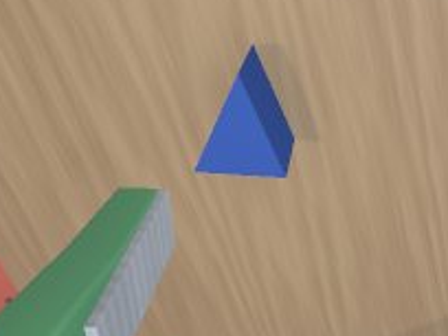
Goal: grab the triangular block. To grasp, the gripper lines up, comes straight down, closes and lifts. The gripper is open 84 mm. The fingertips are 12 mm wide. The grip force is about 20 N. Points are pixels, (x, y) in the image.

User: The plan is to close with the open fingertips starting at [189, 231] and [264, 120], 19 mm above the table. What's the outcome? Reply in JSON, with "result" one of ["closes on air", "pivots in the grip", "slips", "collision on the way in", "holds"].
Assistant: {"result": "collision on the way in"}
